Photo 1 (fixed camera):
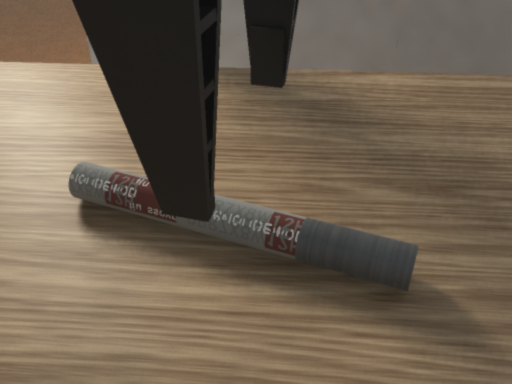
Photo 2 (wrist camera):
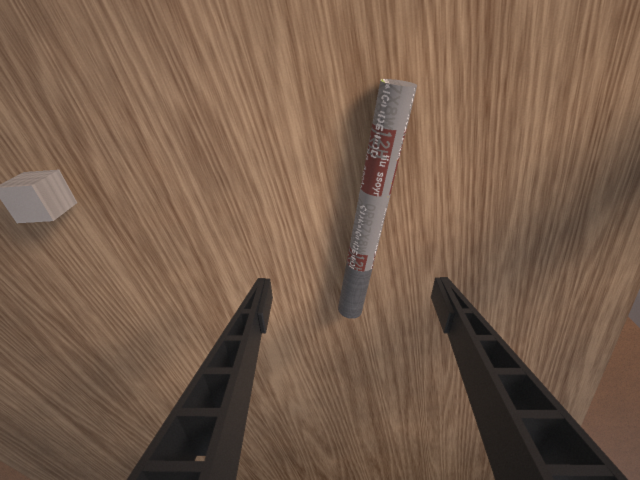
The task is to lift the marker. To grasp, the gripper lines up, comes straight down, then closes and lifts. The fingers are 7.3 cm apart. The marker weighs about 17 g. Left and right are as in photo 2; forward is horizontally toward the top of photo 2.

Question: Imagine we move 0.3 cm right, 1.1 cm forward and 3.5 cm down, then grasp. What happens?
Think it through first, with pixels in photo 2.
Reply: Open fingertips: [284, 227] and [424, 226]
Their height above the table: 1.8 cm
Way in: clear.
Between the pads: nothing. They close 0.2 cm short of it.
Answer: The fingers miss it, and close on air.

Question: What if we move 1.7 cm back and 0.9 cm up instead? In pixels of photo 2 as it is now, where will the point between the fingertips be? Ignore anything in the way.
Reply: [351, 329]

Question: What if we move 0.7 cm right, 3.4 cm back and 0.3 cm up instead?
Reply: [362, 342]

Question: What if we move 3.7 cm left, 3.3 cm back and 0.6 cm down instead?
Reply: [277, 325]

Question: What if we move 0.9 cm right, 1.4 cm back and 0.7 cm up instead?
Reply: [370, 320]

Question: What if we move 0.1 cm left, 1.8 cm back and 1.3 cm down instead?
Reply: [346, 295]

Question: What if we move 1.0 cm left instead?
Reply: [329, 287]
